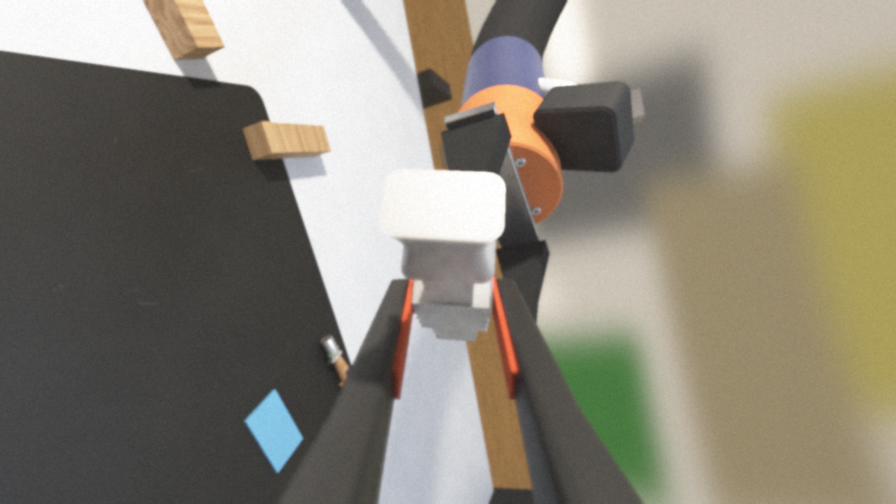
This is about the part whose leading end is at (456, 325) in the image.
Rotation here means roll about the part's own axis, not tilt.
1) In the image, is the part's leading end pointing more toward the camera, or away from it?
away
